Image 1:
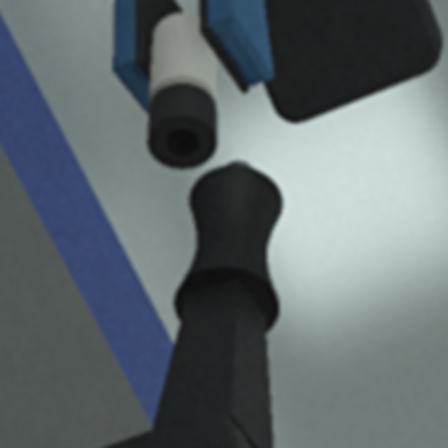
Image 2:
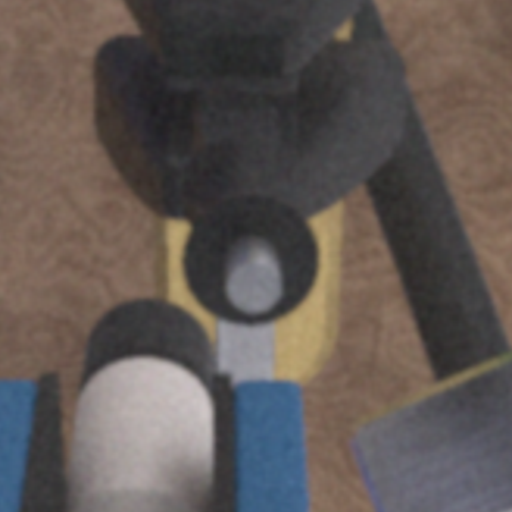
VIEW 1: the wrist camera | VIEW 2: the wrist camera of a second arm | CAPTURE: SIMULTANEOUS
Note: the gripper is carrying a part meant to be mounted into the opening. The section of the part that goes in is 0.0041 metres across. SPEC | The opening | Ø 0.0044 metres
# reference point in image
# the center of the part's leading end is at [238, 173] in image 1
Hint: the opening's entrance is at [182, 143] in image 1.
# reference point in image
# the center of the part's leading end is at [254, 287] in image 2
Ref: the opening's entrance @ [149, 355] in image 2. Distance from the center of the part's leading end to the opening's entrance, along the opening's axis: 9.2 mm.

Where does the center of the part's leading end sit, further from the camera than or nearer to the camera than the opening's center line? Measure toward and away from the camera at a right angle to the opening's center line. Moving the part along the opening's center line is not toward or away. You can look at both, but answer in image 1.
nearer
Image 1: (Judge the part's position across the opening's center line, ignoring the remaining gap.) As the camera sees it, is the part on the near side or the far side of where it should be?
the near side
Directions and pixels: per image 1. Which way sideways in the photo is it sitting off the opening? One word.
right
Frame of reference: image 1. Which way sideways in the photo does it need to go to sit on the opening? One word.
left
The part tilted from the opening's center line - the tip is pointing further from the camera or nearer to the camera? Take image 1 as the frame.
further
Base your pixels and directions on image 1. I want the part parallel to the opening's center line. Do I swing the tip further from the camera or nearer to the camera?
nearer
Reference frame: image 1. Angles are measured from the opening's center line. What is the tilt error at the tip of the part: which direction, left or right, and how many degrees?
Right, 4.5°
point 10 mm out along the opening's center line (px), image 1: [180, 198]
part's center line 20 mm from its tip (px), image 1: [228, 290]
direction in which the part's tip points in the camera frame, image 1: [0.08, -0.62, 0.78]
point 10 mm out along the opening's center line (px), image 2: [153, 287]
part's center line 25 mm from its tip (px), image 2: [241, 185]
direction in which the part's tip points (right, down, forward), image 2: [0.03, 0.41, -0.91]
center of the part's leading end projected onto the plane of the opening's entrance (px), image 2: [256, 350]
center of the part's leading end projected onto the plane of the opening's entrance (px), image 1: [237, 123]
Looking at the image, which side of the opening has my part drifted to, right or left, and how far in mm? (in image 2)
Right, 7.5 mm
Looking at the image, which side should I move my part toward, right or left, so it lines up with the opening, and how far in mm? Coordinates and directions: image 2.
Left, 7.5 mm
